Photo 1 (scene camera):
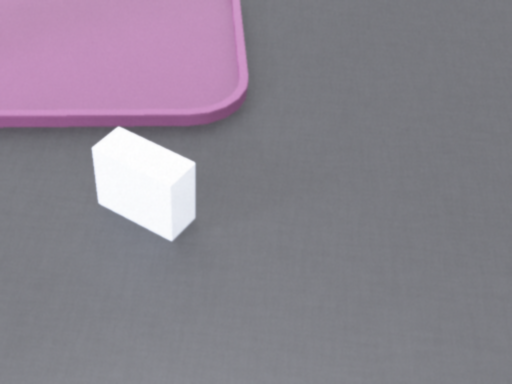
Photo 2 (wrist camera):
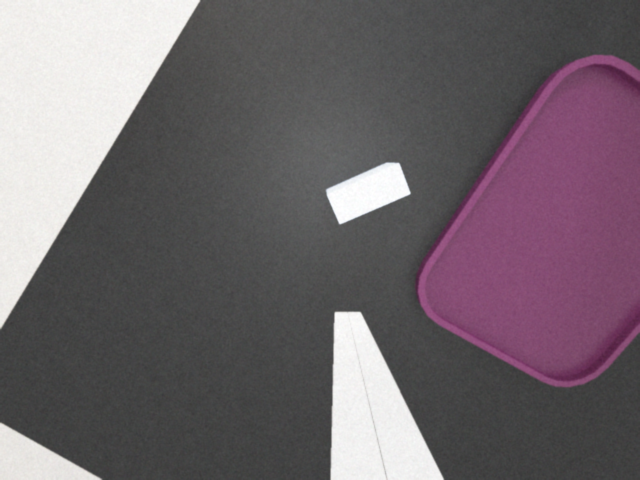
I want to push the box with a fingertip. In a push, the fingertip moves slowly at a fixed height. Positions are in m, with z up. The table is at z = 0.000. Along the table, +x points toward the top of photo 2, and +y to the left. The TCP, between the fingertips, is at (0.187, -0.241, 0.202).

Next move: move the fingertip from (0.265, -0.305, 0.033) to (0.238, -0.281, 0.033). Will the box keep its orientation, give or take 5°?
Yes
